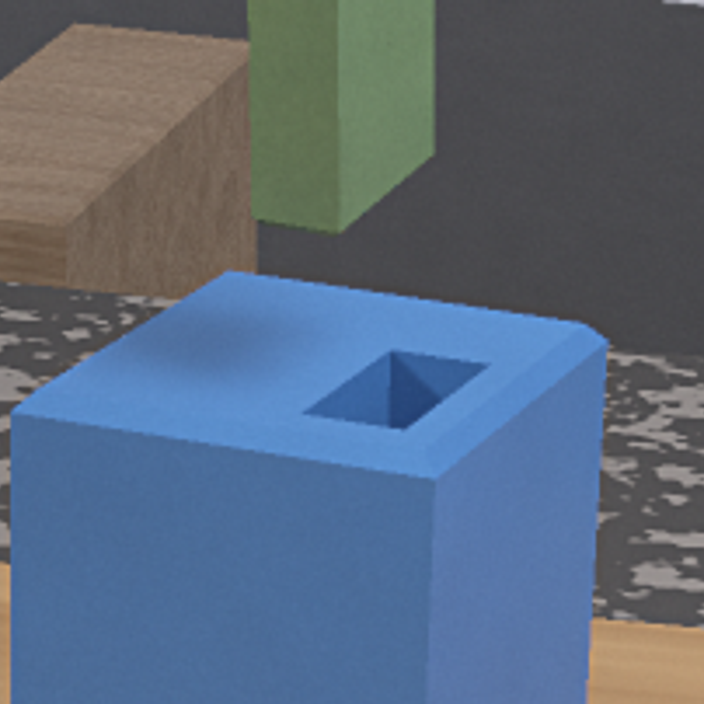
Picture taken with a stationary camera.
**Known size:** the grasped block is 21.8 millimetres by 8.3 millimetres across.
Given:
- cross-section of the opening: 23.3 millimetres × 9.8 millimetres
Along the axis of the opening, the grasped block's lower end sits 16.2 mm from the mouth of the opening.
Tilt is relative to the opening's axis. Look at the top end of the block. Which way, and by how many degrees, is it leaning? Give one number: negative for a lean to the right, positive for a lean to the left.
+2.1°

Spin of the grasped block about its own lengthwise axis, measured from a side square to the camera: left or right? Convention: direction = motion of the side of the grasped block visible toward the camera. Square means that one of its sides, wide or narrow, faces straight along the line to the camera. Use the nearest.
Left

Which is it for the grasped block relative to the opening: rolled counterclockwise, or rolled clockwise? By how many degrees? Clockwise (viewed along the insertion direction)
Clockwise, 2.3 degrees

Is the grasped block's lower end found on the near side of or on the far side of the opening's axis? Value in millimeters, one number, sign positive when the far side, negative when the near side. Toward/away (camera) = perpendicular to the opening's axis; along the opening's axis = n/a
4.4

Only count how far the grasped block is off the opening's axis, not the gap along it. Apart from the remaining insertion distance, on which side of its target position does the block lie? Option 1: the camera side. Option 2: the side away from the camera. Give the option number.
2

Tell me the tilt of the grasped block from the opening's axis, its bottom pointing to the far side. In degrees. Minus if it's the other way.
6.1

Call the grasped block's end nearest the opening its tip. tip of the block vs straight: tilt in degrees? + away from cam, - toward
+6.1°
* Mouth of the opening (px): (397, 388)
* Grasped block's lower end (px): (344, 193)
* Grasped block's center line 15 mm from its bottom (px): (343, 28)
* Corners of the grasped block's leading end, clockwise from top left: (263, 225), (353, 152), (422, 163), (335, 237)
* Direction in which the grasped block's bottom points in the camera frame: [-0.04, 0.83, 0.55]
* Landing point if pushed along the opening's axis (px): (338, 371)
